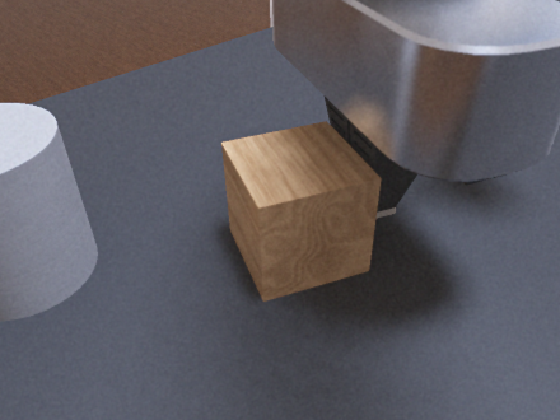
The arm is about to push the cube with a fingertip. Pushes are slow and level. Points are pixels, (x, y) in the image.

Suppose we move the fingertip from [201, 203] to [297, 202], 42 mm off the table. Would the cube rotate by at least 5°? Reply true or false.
true

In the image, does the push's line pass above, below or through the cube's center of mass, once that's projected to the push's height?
Below it
